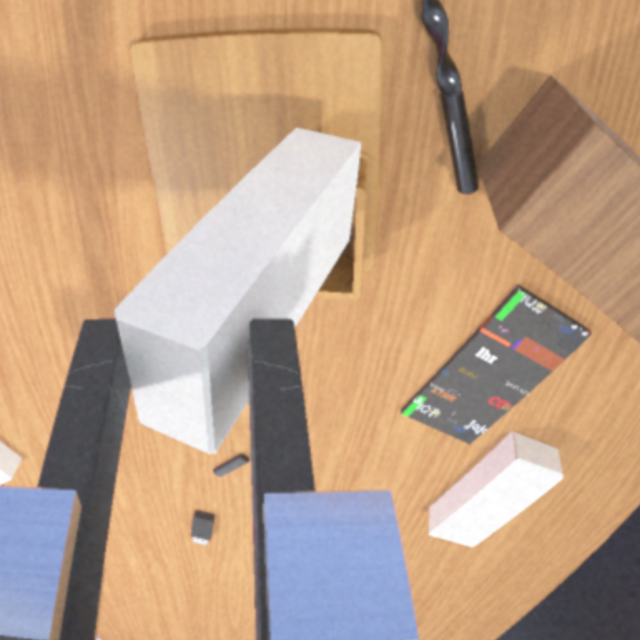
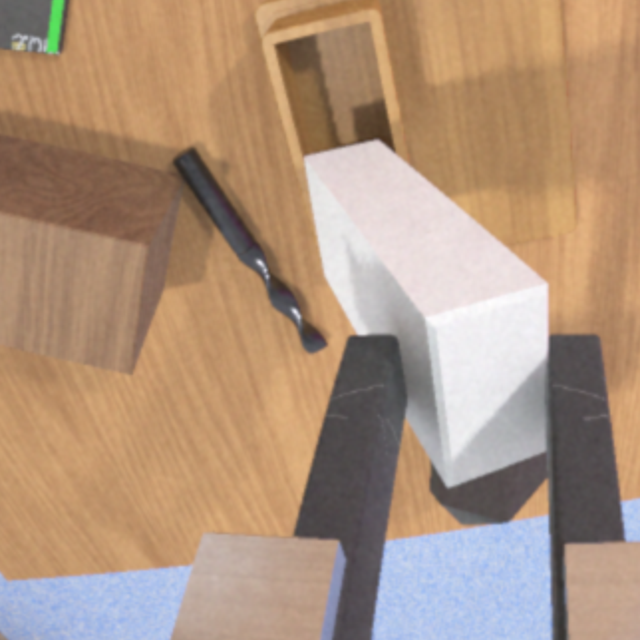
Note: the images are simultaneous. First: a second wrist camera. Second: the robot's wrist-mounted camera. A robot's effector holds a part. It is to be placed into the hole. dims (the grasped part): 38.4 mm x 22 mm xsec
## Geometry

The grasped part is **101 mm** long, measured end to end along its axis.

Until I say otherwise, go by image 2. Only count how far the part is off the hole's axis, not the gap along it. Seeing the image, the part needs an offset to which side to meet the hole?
The left

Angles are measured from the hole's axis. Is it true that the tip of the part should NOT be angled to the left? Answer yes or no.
yes

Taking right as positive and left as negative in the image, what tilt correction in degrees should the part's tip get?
15°

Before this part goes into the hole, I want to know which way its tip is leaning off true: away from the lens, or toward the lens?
Away from the lens

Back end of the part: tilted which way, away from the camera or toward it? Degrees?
Toward the camera, 6°

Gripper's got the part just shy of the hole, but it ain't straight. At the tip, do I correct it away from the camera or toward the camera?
Toward

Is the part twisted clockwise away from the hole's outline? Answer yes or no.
Yes

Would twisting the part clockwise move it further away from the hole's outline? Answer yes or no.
Yes

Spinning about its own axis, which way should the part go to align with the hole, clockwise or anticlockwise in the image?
It should go anticlockwise.

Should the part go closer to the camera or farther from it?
Closer

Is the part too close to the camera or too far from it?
Too far

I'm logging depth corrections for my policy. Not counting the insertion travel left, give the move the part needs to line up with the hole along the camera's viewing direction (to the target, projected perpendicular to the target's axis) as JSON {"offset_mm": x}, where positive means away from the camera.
{"offset_mm": -30}
